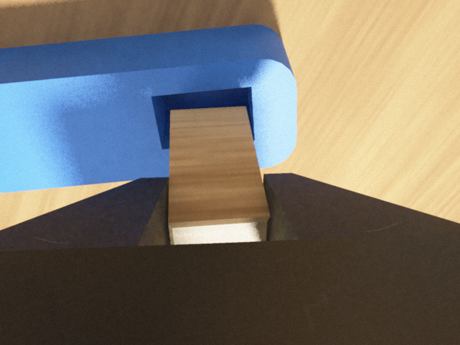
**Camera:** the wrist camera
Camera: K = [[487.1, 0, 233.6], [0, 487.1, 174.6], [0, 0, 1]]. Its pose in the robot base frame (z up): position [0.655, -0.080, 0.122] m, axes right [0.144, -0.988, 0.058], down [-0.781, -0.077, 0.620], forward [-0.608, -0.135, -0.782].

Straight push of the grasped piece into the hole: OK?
No. Twist the grasped piece 4.1° anticlockwise, as seen from its tail end. Then push it straight in.
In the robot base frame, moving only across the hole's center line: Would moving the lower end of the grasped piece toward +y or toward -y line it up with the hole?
+y
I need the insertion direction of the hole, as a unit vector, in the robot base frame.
[0.00, 0.00, -1.00]
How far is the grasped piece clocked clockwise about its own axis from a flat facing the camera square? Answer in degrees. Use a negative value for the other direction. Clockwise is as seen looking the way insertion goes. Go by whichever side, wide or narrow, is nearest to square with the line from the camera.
2.7
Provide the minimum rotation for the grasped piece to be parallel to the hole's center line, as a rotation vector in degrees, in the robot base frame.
[-2, -1, 0]
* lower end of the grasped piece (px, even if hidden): (208, 123)
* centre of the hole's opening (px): (204, 119)
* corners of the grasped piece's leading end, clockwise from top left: (173, 110), (242, 107), (242, 136), (176, 139)
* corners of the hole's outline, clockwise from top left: (150, 96), (251, 86), (254, 140), (161, 149)
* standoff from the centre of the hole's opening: 1 mm
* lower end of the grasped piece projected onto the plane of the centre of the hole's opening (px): (208, 120)
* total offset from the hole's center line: 1 mm
